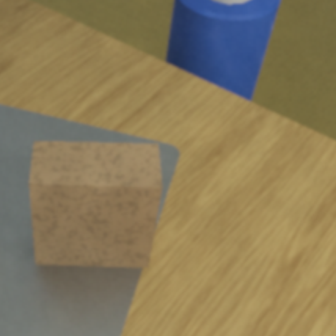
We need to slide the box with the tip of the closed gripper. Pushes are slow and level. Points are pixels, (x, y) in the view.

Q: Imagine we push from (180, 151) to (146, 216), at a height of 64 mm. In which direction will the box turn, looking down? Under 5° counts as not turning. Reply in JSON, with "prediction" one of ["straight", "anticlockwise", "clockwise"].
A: {"prediction": "clockwise"}
